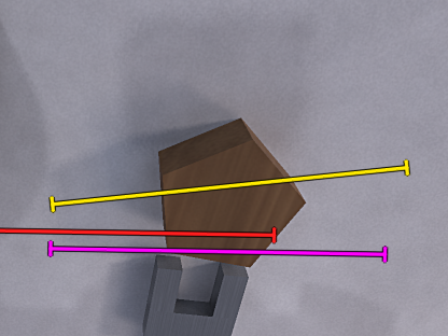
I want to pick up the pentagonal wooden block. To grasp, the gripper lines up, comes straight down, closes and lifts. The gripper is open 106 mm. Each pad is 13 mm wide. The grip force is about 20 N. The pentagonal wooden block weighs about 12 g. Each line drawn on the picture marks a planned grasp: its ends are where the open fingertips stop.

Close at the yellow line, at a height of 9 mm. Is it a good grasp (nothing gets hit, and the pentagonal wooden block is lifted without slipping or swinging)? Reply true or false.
true
